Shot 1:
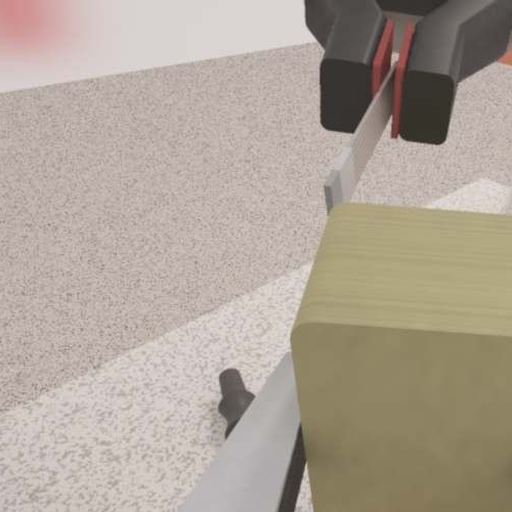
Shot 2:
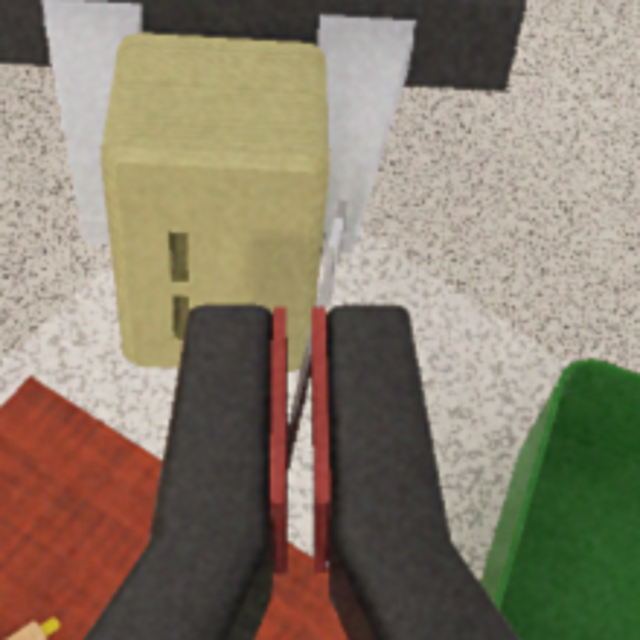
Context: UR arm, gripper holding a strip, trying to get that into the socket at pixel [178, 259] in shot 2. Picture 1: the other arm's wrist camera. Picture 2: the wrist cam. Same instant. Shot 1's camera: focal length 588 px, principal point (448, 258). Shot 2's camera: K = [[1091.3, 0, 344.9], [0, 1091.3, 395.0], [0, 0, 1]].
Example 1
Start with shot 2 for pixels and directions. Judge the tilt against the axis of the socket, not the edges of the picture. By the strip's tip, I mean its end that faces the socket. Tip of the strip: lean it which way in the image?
Left
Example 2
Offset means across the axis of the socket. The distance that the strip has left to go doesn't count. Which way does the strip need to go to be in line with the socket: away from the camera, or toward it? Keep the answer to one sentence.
It needs to go away from the camera.
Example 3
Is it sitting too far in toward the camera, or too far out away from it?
Too far in toward the camera
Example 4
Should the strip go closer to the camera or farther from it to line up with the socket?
Farther
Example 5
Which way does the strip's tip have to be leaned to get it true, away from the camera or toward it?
Toward
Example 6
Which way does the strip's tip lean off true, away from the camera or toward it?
Away
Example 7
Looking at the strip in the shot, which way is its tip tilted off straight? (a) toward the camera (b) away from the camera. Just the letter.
b
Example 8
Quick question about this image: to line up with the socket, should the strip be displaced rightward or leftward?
It should be displaced leftward.
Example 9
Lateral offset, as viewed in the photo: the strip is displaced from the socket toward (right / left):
Right
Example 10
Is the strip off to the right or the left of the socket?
It's off to the right.
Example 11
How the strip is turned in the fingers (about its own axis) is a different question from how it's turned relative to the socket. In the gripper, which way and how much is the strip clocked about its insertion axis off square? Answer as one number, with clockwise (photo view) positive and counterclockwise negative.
5°
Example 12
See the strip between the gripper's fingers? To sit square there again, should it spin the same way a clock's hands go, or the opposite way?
It should spin the opposite way to a clock's hands, by 5°.
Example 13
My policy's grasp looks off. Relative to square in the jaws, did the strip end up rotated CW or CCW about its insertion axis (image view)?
CW
